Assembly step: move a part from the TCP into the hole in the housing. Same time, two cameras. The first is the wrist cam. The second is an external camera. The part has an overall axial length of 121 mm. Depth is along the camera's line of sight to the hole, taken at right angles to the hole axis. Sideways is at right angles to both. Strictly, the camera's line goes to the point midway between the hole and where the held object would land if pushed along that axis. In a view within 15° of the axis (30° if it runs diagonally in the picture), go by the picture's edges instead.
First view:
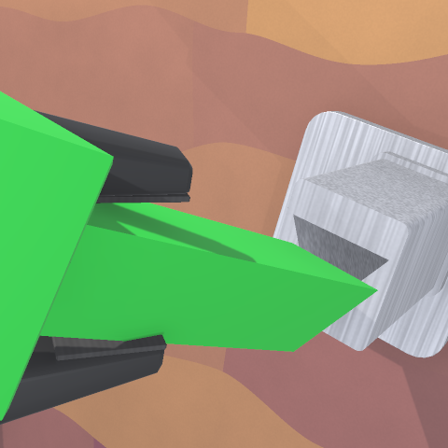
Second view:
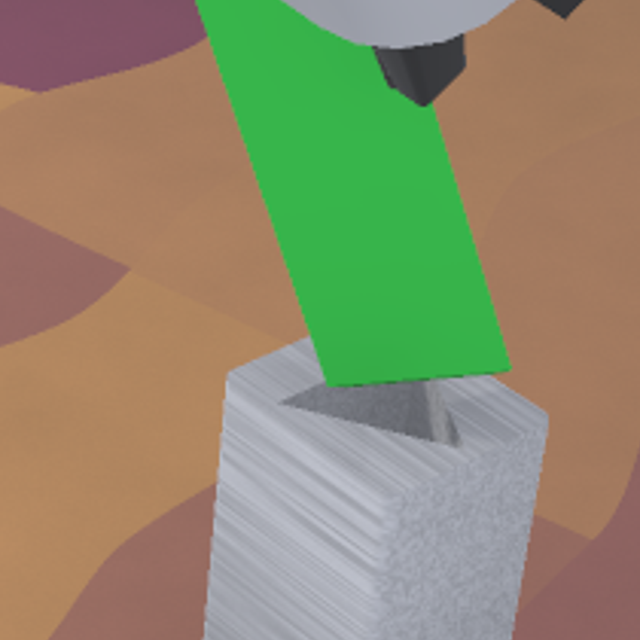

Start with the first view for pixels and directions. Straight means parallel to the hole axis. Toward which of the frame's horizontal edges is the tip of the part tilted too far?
Toward the bottom edge

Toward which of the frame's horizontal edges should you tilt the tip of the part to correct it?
Toward the top edge

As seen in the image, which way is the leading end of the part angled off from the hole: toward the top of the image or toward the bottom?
bottom

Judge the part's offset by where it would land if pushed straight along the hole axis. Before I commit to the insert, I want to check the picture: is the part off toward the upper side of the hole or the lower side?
It's off toward the lower side in the picture.

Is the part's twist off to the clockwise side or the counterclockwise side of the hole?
counterclockwise

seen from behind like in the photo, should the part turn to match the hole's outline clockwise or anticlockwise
clockwise
